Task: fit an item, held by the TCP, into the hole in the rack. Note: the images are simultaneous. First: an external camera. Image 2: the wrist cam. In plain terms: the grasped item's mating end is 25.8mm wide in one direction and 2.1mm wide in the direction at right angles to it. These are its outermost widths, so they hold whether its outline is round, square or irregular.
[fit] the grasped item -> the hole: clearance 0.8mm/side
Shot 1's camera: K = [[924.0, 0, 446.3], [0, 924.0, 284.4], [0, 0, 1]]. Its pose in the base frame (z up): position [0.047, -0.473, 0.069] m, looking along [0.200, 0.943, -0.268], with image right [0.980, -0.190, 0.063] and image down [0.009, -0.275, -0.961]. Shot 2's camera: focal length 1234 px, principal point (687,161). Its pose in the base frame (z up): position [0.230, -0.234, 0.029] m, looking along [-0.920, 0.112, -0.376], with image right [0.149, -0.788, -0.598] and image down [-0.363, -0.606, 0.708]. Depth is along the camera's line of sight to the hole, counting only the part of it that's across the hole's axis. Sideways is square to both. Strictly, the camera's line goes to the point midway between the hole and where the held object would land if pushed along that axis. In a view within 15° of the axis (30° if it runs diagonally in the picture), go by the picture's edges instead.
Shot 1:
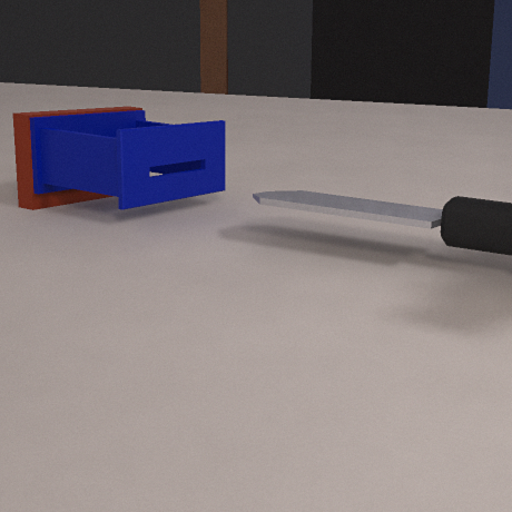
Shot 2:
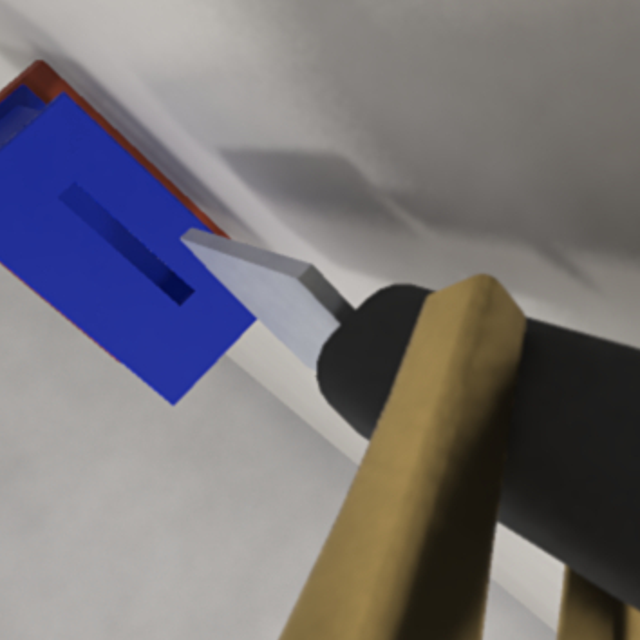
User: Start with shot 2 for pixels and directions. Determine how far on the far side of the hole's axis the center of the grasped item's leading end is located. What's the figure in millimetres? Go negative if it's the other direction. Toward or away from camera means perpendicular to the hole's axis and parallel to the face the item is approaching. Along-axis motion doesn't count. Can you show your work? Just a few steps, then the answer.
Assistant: Shot 2: tip at (237,292), hole at (128,245)
Shot 1: tip at (260,194), hole at (178,168)
Let g be the gap along the axis, d the offset away from shot 2's camera, and s the offset downward in shot 2
s ≈ -1.7 mm
In shot 2 it looks 16.0 mm out along the axis: 0.26 g + 0.97 d + 0.01 s = 16.0
In shot 1 it looks 26.0 mm out along the axis: 0.75 g - 0.6 d - 0.28 s = 26.0
Solving: g = 38.9 mm, d = 6.1 mm
Answer: 6.1
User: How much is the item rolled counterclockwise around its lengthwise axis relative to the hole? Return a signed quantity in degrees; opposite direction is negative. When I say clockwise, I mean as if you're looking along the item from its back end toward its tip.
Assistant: -3
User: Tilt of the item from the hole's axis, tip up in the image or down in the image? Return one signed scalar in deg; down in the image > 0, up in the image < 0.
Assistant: 1
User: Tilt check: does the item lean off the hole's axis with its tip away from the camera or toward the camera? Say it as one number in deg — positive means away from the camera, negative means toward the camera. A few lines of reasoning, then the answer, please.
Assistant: If it were straight, the item would be seen about 20° from end-on
It's seen about 15° from end-on
Its back end leans 20 - 15 = 5° toward the camera, so its tip points away from the camera
Answer: 5
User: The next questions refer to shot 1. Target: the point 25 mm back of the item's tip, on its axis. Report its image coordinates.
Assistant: (329,203)
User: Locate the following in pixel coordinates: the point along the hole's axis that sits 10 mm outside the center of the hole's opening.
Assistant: (201,171)
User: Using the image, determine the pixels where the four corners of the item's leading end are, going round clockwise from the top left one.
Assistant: (252,193), (267,191), (267,194), (252,197)
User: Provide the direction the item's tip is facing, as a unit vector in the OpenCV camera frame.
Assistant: [-0.93, -0.15, 0.34]
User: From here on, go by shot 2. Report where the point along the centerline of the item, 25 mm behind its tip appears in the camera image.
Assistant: (283,313)
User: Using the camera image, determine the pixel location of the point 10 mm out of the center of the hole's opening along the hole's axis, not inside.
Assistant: (143,254)
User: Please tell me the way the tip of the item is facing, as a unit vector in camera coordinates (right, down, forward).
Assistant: [-0.55, -0.02, 0.84]
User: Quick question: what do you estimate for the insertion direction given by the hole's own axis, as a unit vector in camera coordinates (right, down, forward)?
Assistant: [-0.60, -0.08, 0.80]
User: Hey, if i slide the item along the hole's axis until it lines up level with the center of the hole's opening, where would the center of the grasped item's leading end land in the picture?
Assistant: (166,254)
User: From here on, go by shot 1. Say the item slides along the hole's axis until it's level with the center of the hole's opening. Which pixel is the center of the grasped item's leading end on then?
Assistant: (167,178)
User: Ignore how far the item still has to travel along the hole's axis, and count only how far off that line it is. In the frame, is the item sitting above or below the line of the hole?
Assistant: Below
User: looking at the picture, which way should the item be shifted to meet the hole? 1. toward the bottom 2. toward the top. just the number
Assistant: 2
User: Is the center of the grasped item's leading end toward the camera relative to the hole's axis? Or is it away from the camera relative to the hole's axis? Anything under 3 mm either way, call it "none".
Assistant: Toward
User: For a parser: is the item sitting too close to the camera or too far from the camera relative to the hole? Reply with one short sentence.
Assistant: It is too close to the camera.
